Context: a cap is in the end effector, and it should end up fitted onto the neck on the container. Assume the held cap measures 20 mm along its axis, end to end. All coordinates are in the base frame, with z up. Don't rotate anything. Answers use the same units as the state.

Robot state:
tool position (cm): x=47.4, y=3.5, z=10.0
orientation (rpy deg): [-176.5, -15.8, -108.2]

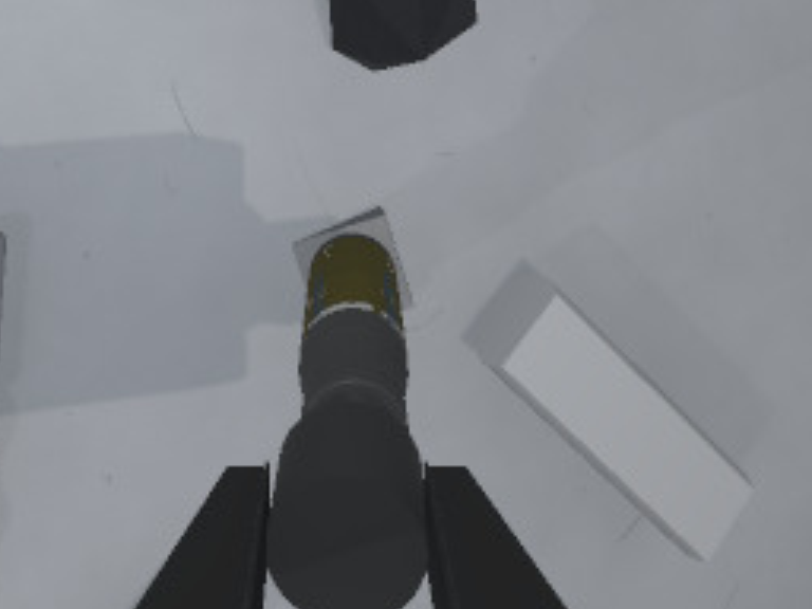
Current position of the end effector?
x=47.4, y=3.5, z=10.0
